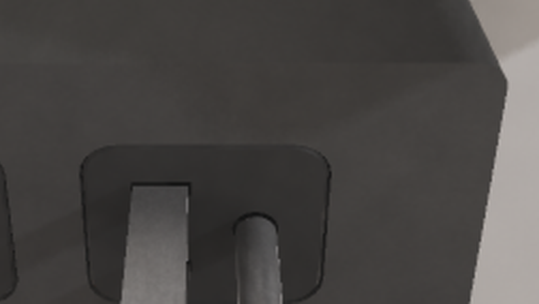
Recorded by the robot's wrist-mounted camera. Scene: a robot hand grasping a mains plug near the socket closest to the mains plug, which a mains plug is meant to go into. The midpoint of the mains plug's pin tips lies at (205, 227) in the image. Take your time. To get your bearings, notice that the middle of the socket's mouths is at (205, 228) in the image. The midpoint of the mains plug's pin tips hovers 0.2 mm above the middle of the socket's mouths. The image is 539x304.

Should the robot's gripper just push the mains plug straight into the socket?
Yes. It's lined up and straight, so slide it straight in.

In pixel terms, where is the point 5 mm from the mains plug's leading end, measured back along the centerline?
(205, 271)

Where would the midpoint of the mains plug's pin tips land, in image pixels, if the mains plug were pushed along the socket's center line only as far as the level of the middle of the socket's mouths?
(205, 226)

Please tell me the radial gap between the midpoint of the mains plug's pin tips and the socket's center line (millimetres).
0.3 mm
